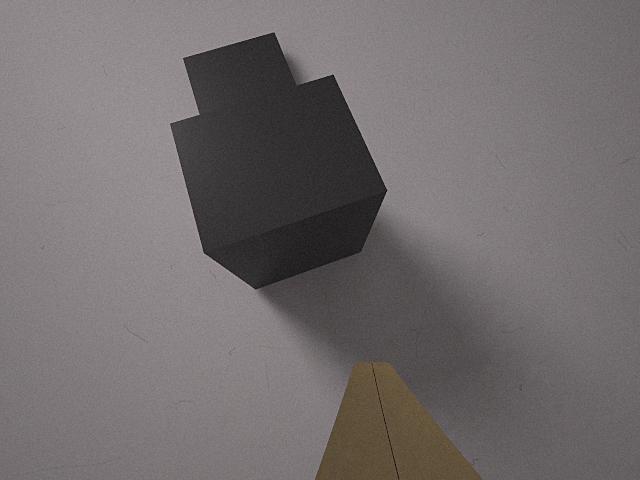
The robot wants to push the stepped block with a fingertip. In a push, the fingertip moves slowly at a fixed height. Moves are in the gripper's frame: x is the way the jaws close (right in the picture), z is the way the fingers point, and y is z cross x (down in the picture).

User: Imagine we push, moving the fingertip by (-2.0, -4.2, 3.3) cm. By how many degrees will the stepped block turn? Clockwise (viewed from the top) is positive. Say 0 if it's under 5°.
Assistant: 0

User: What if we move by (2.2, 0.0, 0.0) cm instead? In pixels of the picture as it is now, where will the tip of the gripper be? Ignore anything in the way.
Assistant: (450, 368)

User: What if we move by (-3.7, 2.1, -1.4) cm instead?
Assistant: (234, 470)
